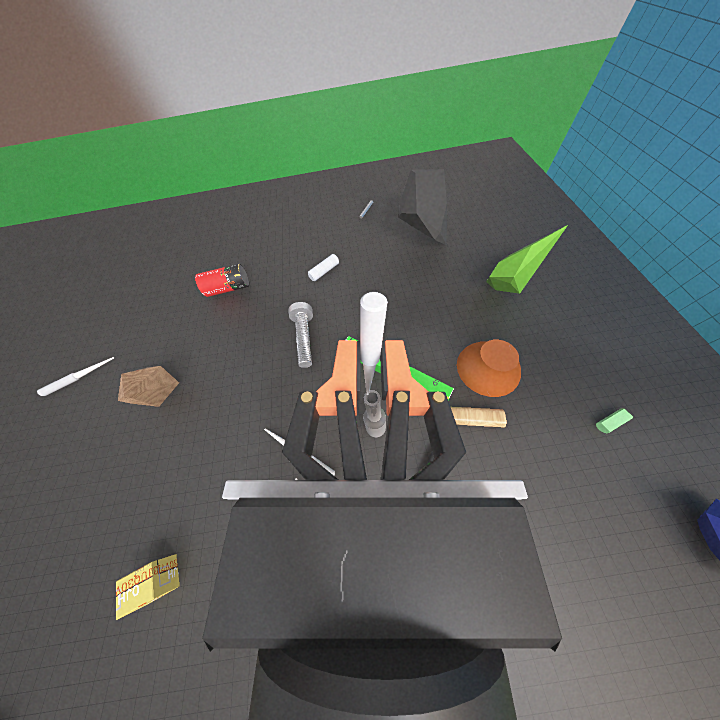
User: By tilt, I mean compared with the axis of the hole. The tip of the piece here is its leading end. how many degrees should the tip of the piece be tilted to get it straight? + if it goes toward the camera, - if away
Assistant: -2.9°

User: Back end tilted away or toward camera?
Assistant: away

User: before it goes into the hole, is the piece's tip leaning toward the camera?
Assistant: yes

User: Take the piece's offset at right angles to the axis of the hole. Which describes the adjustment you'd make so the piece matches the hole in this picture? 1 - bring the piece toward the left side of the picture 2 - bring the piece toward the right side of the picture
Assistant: 2

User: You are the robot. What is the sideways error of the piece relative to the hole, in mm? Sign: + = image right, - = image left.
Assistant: -2.6 mm

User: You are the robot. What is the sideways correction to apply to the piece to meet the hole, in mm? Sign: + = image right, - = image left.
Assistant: +2.6 mm

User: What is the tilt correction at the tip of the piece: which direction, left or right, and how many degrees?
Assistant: Right, 5.3°

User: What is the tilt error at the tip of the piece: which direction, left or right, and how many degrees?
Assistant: Left, 5.3°

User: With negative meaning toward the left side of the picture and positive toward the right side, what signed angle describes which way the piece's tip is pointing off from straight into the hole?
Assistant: -5.3°
